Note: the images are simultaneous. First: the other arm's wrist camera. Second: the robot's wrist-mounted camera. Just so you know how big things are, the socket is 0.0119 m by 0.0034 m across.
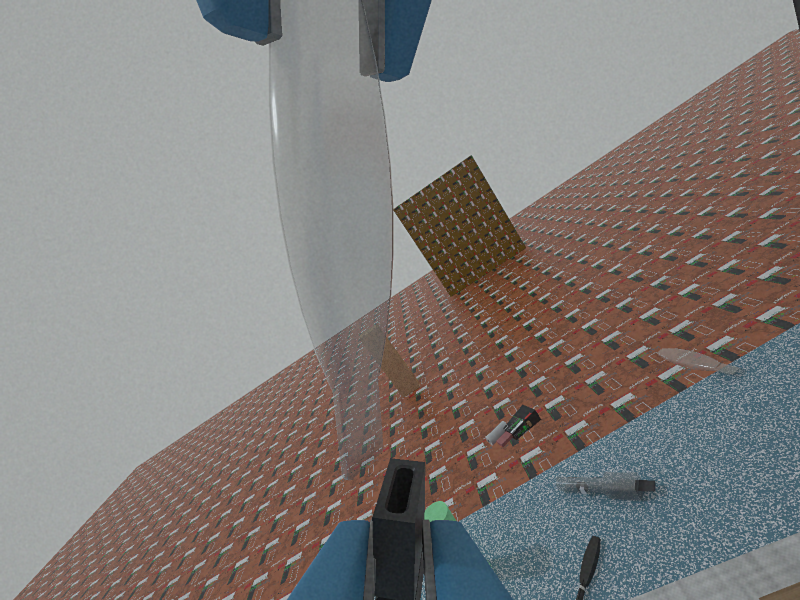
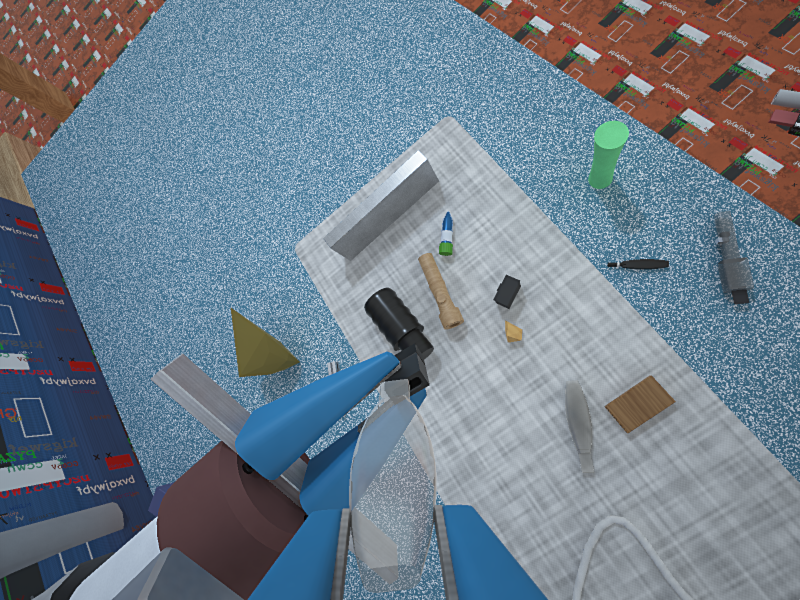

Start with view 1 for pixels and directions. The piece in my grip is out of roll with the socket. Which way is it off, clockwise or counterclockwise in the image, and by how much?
Clockwise, by 24°.

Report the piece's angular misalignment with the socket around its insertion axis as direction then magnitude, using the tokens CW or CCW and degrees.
CW 24

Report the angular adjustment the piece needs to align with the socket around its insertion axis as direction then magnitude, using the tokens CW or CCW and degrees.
CCW 24

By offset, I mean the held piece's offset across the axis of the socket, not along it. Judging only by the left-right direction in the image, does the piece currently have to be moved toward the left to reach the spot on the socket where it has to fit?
No

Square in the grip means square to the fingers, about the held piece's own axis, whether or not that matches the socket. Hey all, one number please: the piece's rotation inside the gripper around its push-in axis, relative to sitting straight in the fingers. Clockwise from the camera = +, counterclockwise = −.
-7°

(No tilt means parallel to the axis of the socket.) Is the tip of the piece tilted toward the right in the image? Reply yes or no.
yes
